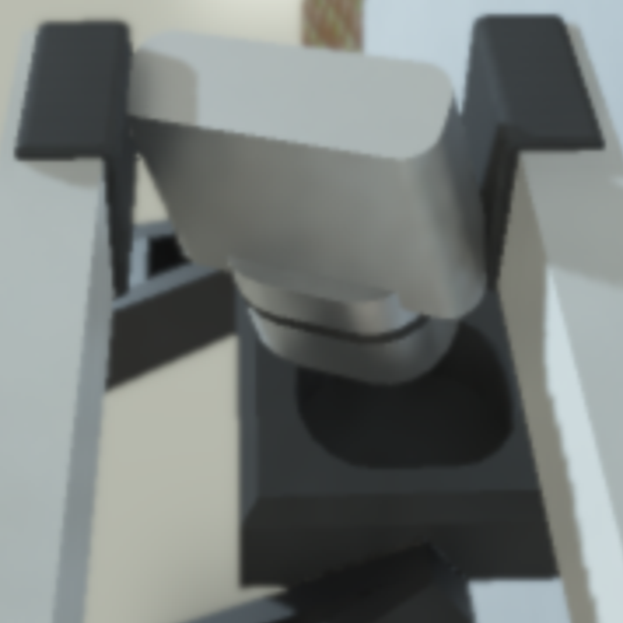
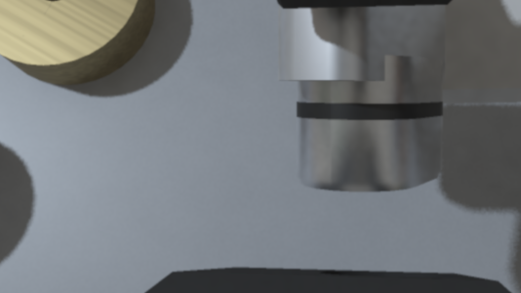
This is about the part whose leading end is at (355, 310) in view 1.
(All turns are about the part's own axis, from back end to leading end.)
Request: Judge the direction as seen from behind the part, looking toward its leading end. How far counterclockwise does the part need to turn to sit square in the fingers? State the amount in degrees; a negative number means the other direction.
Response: 23
